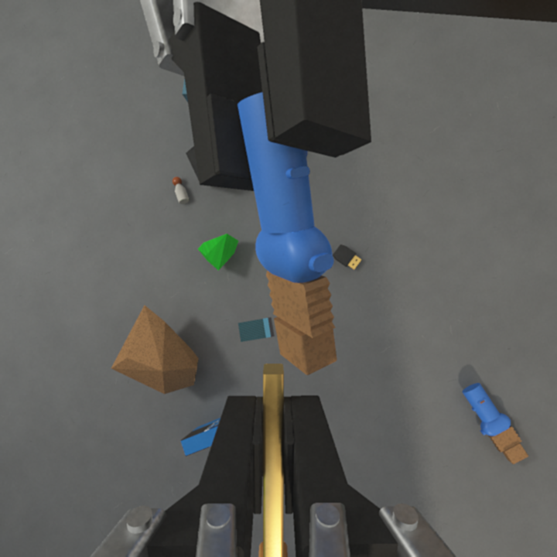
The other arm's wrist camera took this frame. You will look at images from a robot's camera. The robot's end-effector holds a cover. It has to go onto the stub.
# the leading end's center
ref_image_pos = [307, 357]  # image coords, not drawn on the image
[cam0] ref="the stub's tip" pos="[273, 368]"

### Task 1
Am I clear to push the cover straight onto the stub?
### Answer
Not yet. Tilt the cover's tail end 8.8° right and 16.9° to the far side, pivoting on its leading end. Twist it 27.3° clockwise, as seen from its tail end. Shift the cover 11.2 mm left and 0.7 mm to the near side. Then slide it straight on.

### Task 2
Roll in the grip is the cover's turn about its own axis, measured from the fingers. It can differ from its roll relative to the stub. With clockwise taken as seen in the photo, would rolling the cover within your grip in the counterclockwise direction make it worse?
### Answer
No

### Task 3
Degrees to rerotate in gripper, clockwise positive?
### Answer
-15.8°

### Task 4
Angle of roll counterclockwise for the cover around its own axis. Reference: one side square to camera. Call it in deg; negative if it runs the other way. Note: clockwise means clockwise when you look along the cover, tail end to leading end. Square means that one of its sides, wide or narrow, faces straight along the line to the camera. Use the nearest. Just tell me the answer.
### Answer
29.3

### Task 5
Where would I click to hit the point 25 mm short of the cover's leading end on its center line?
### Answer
[296, 287]

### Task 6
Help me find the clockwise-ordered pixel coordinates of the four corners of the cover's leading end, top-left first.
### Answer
[279, 354], [307, 341], [338, 360], [307, 376]

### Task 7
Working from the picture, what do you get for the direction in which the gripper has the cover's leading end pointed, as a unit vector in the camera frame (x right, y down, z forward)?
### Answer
[0.16, 0.94, 0.31]

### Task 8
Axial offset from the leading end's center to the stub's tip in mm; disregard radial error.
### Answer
3.7 mm

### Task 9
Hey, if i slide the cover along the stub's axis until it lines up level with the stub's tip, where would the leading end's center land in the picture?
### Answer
[307, 368]

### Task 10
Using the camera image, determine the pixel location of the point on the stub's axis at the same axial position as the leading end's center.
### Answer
[273, 357]

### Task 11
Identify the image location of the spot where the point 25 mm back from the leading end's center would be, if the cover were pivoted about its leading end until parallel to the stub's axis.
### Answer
[307, 281]
